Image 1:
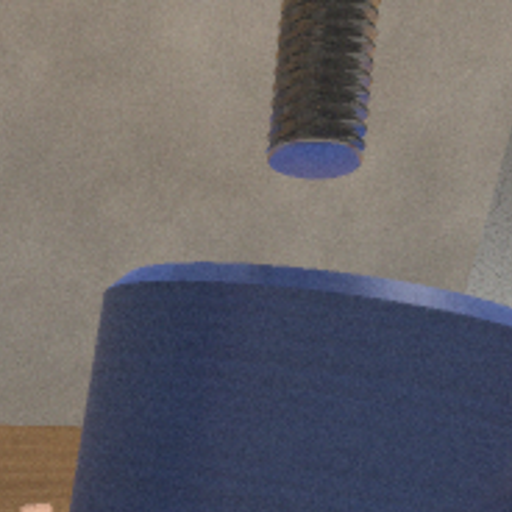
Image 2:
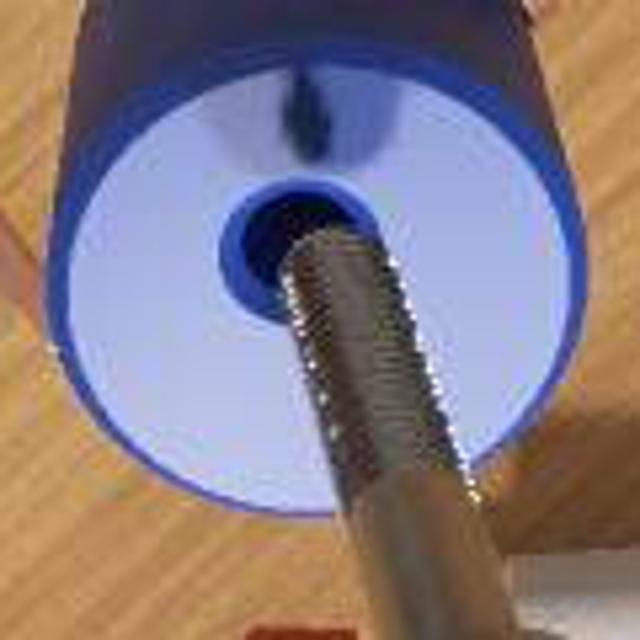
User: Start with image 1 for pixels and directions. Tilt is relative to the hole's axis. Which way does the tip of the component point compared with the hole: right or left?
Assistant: Right
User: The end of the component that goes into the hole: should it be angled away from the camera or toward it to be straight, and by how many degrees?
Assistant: Away from the camera, 7°
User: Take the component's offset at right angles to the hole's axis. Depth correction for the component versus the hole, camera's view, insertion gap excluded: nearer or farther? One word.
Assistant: farther
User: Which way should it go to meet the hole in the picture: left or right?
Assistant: Right
